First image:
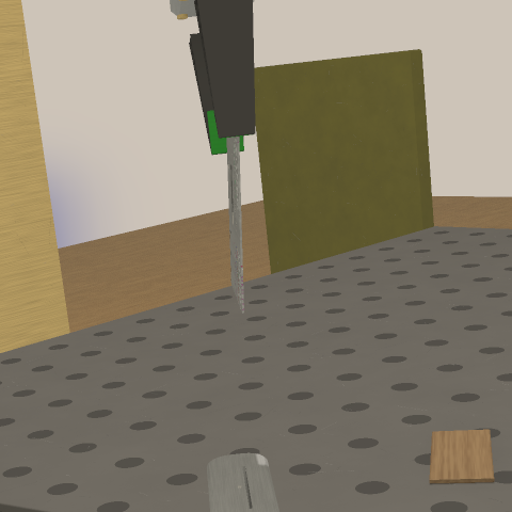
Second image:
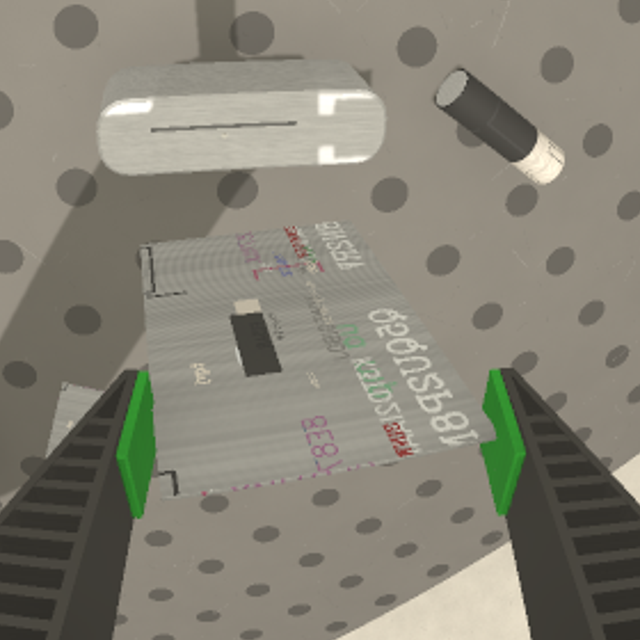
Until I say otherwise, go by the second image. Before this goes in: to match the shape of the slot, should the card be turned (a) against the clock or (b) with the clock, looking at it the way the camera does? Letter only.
b
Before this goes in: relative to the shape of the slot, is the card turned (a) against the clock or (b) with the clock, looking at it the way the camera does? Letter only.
a
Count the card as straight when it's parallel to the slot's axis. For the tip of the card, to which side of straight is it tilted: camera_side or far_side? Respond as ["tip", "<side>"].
["tip", "far_side"]
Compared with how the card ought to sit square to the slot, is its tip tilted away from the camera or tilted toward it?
Away from the camera
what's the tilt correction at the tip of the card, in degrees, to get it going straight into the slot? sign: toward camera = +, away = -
+4°
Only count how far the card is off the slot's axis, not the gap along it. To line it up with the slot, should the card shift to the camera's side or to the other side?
the other side
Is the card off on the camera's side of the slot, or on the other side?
the camera's side
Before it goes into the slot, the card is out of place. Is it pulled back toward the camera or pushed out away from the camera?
Pulled back
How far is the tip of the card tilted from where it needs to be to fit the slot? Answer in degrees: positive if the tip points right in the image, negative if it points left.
-3°
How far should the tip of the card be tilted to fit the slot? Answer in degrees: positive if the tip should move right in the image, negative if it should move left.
+3°
